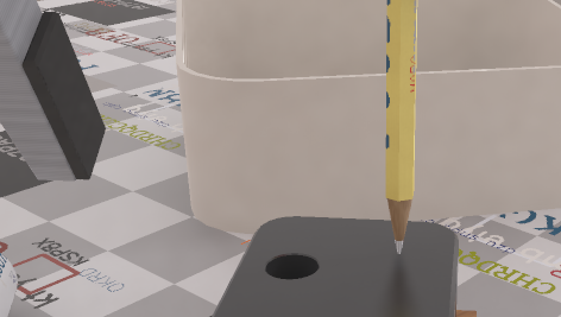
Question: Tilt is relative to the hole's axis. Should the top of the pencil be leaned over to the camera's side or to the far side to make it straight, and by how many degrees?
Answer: To the camera's side, 3 degrees.

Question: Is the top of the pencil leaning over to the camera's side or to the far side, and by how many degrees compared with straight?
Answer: To the far side, 3 degrees.

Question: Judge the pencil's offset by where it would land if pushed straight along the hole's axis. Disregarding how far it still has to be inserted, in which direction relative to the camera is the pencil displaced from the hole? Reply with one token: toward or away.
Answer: away

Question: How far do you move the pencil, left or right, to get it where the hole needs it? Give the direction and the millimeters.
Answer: 26.5 mm left
